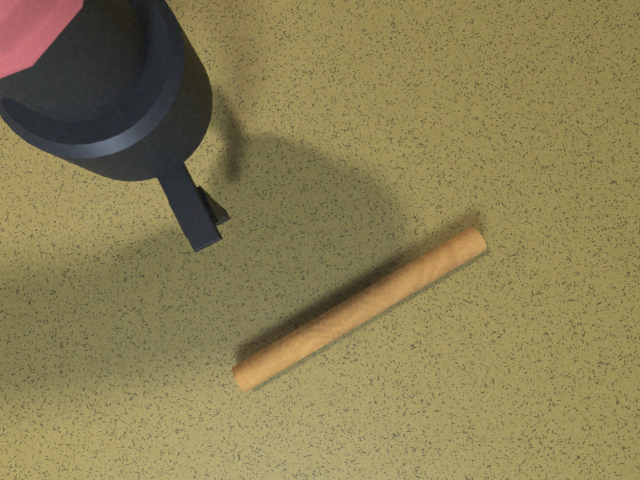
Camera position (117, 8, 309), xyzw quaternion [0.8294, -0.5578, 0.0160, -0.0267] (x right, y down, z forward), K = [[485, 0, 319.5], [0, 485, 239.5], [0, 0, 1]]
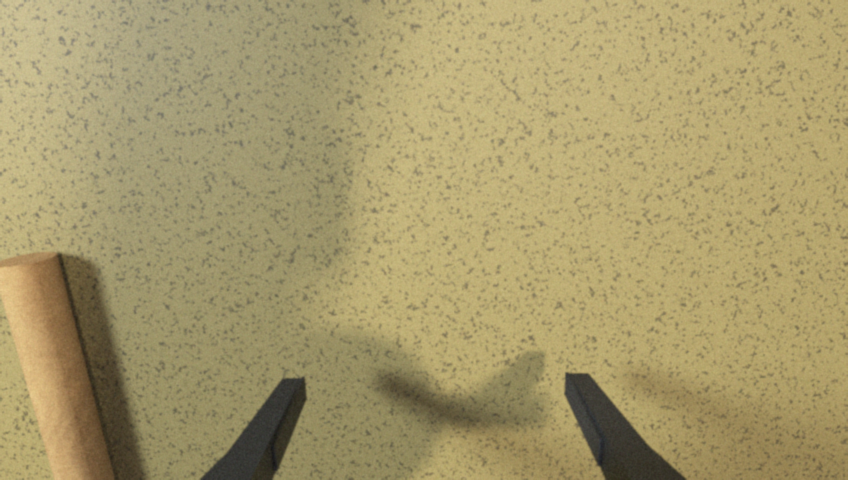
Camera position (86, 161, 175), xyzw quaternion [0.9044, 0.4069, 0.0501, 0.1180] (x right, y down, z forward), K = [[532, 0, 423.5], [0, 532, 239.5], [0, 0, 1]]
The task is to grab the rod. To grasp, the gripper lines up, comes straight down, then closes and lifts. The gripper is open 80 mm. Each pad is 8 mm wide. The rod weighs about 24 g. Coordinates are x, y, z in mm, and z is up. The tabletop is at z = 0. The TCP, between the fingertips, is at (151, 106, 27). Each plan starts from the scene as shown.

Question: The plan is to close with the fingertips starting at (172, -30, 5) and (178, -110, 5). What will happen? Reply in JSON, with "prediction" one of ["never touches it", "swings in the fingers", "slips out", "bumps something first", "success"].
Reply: {"prediction": "slips out"}

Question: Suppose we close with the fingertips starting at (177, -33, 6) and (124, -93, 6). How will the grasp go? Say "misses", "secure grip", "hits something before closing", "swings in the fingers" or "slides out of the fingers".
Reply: secure grip

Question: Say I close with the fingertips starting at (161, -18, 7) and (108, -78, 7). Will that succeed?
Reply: Yes

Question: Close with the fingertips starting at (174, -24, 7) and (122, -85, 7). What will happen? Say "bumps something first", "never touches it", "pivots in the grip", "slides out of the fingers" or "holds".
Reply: holds

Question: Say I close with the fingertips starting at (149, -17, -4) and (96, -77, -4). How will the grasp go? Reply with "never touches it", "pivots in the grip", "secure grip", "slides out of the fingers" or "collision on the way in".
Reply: collision on the way in

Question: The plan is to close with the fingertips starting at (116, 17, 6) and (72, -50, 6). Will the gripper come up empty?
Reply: No

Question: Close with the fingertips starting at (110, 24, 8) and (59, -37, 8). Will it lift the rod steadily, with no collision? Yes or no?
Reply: Yes
